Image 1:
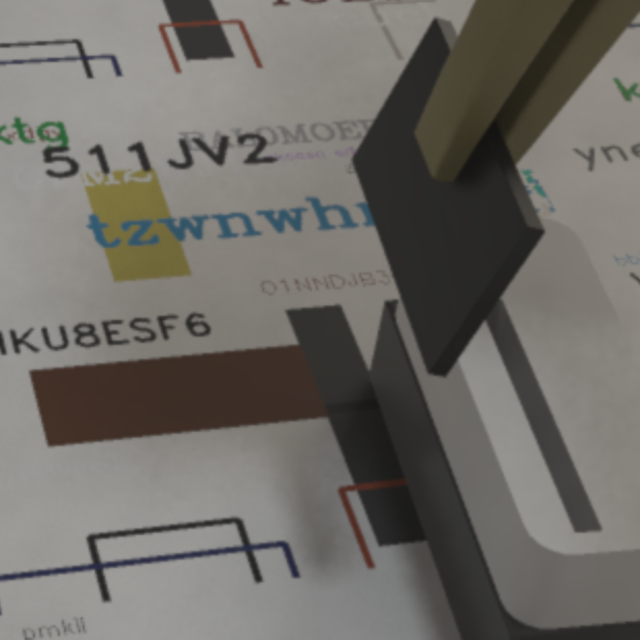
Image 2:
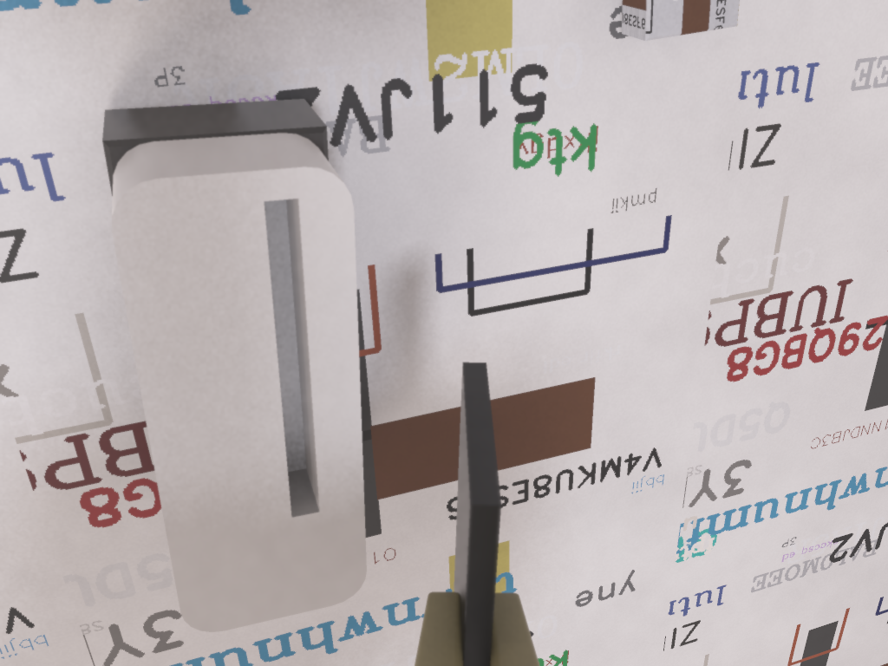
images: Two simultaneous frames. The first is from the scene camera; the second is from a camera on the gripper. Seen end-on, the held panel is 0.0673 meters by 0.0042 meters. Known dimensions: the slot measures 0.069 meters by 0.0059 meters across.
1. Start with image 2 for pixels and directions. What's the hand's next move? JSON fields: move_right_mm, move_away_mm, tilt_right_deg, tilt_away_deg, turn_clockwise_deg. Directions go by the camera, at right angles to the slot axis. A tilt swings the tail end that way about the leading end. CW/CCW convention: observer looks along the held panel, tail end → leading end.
{"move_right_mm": -18.7, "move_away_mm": -32.2, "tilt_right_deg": 17, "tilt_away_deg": 7, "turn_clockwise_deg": -1}
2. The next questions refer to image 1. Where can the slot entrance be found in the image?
(536, 409)
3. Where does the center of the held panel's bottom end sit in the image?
(395, 263)
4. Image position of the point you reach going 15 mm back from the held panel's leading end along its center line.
(429, 209)
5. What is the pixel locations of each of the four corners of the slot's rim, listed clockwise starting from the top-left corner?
(477, 301), (502, 299), (603, 530), (575, 533)
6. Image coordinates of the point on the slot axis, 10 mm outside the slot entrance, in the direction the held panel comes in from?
(546, 375)
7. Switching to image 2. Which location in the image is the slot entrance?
(294, 373)
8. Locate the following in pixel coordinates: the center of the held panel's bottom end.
(467, 514)
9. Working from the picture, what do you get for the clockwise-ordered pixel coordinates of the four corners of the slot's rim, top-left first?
(263, 201), (298, 198), (319, 511), (291, 517)
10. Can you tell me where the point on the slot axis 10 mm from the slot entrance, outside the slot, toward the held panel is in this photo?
(304, 400)
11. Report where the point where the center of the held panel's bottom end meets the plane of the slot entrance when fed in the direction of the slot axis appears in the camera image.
(433, 451)
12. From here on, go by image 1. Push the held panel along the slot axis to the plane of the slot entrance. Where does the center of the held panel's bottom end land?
(379, 338)
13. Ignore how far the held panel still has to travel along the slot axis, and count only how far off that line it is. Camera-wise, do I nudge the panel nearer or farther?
nearer
